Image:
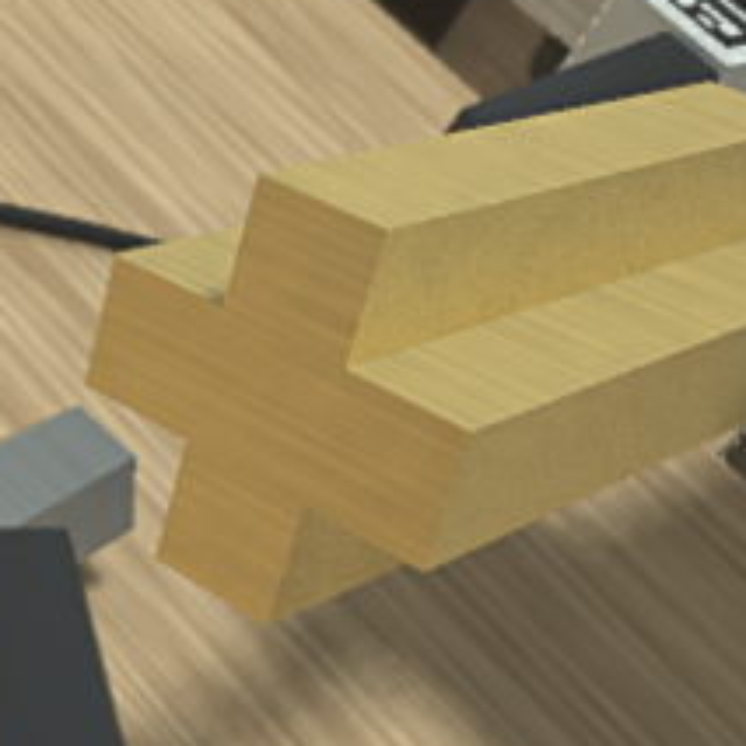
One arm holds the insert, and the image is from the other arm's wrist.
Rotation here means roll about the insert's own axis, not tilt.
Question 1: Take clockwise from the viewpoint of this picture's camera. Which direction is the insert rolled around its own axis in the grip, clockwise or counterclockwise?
counterclockwise

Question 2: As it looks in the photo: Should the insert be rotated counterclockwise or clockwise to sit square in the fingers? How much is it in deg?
19 deg clockwise

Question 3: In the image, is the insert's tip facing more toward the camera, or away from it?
toward

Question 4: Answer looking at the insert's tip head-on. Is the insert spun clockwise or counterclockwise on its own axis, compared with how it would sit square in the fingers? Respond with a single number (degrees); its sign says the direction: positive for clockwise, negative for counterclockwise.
-19

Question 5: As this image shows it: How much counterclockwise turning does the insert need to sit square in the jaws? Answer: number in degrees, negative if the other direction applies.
-19
